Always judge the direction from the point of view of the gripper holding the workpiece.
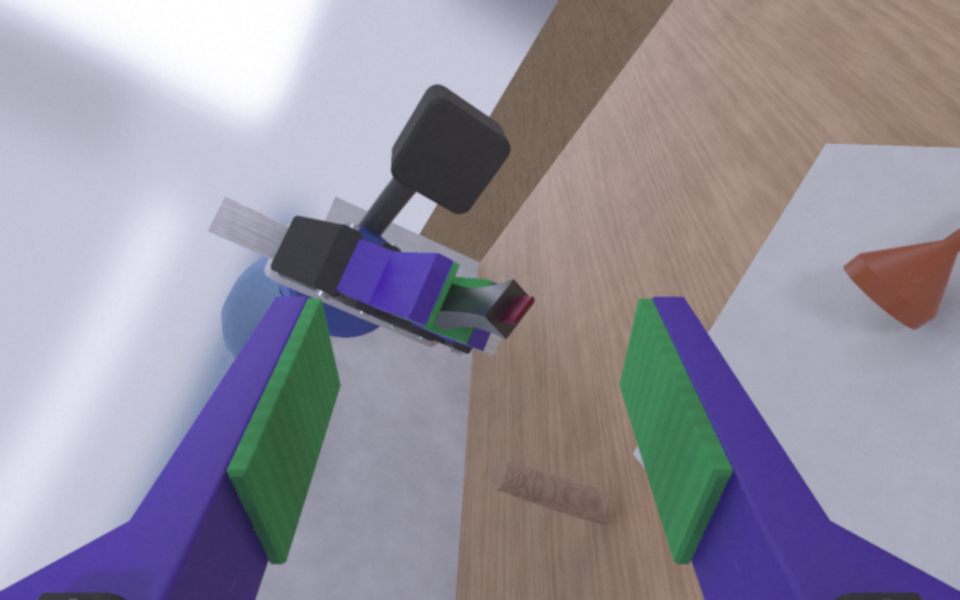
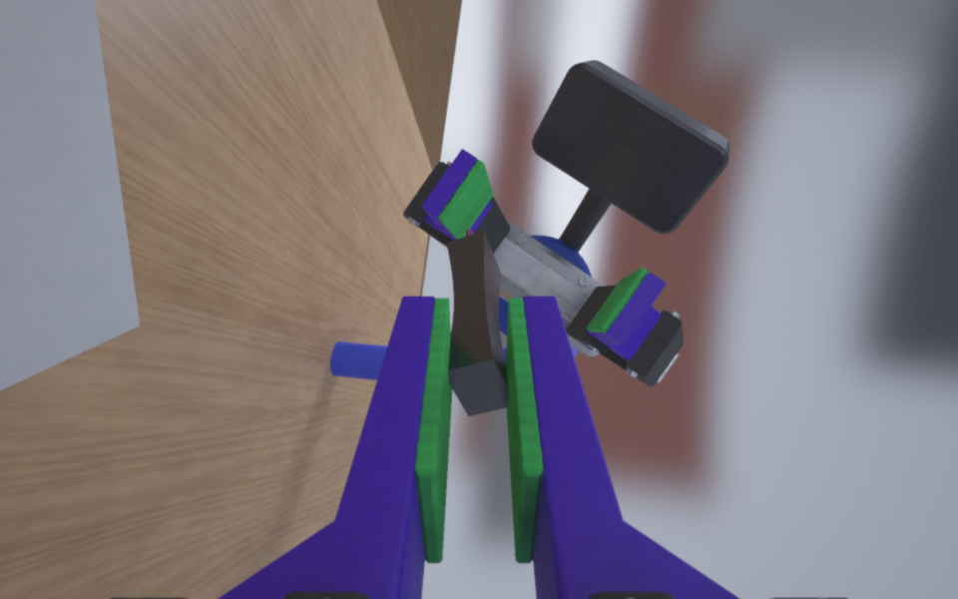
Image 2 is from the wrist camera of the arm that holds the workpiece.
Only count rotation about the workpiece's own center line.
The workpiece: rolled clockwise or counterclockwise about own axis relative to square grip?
counterclockwise
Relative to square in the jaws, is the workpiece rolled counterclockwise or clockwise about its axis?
counterclockwise
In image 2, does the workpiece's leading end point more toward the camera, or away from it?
away
